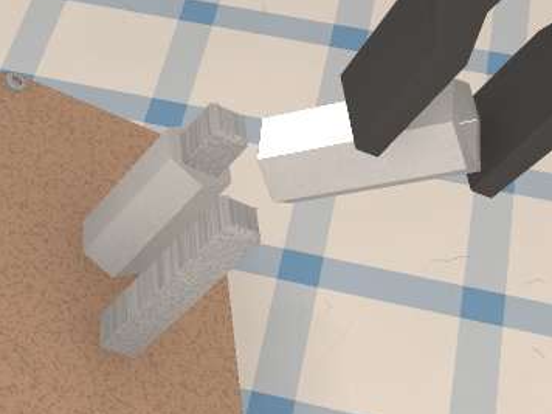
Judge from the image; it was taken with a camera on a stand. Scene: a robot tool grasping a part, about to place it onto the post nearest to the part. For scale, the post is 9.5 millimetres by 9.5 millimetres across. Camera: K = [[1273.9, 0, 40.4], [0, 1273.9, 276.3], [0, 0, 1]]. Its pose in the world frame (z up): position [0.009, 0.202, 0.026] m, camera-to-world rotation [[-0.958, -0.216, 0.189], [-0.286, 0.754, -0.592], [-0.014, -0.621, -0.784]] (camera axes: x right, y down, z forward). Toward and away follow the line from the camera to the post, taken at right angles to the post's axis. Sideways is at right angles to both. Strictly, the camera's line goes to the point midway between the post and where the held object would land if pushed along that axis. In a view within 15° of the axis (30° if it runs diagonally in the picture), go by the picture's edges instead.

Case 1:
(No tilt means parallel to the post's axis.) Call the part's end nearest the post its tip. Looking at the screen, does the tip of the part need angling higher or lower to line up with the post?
Lower
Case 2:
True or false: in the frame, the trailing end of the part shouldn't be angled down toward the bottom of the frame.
True
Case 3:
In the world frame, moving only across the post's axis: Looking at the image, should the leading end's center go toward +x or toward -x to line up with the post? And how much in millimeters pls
-x, 2.2 mm
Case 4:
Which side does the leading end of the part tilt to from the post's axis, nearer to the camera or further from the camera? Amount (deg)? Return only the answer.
nearer, 5°
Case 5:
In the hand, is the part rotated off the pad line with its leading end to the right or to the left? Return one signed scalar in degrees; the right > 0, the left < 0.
-31
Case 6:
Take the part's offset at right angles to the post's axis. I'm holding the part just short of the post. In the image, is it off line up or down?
up
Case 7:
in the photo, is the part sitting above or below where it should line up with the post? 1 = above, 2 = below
1
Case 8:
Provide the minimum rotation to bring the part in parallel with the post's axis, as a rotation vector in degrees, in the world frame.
[5, 30, 7]
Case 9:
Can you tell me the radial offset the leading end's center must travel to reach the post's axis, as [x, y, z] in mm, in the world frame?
[-2.2, 2.6, -0.8]
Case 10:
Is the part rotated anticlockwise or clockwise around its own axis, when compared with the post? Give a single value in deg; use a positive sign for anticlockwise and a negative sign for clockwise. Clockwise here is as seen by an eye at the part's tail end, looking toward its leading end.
0
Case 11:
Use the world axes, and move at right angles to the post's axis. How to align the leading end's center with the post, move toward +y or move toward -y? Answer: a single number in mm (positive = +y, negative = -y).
+2.6
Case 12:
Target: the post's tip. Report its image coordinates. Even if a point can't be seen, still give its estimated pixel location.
(243, 215)
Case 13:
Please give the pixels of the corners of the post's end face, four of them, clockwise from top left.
(226, 194), (257, 207), (261, 236), (229, 223)
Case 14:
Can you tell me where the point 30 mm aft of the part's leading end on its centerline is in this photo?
(425, 133)
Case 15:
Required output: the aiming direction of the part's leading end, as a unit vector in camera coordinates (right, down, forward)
[-0.82, 0.13, 0.56]
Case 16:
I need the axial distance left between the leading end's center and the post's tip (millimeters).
13.6 mm
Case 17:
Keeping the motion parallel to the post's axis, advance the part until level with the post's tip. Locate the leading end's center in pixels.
(236, 201)
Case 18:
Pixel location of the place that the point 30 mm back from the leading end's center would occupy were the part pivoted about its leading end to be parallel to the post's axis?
(377, 63)
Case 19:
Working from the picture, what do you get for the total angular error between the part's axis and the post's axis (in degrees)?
31°
